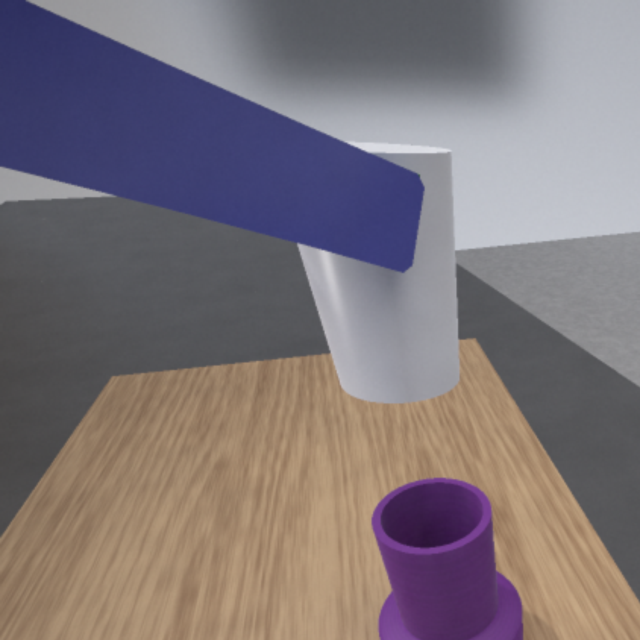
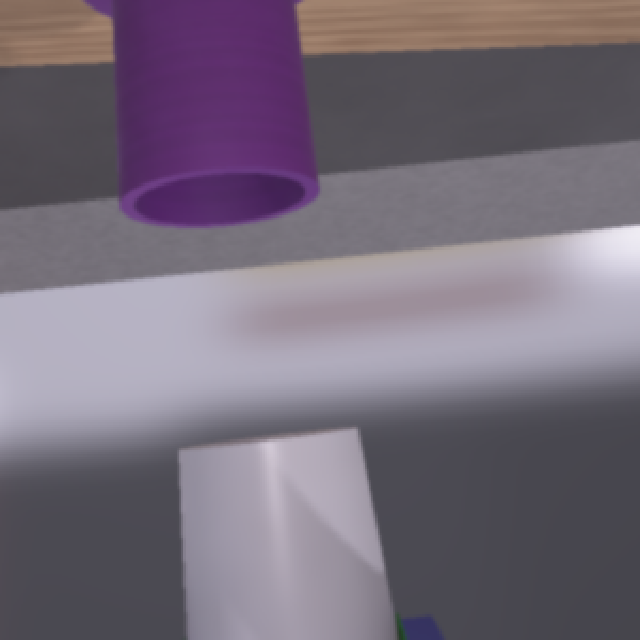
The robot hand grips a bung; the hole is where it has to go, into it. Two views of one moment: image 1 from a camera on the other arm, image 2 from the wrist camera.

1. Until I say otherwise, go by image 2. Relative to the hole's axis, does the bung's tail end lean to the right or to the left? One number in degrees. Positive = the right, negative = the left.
1
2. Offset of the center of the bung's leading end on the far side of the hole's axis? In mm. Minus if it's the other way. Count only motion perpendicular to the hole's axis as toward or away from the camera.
-0.6
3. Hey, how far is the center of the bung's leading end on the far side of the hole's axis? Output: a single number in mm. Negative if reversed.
-0.6
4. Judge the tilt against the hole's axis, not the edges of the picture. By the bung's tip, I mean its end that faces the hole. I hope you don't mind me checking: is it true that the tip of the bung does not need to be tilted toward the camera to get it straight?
Yes
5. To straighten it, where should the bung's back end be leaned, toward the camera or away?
It should be leaned toward the camera.
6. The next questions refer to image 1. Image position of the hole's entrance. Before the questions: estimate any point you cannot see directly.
(432, 512)
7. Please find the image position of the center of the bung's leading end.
(401, 377)
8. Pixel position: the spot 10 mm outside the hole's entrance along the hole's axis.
(427, 487)
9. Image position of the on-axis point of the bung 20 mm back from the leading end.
(387, 292)
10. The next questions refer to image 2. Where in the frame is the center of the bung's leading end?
(268, 438)
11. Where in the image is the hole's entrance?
(220, 201)
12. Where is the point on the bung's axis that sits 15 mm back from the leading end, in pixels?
(279, 535)
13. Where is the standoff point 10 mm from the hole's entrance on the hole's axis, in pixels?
(224, 252)
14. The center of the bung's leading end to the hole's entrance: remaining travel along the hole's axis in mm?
42.7 mm
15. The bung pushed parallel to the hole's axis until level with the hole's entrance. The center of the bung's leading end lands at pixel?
(245, 197)
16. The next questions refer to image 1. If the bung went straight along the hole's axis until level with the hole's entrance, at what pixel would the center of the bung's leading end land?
(426, 504)
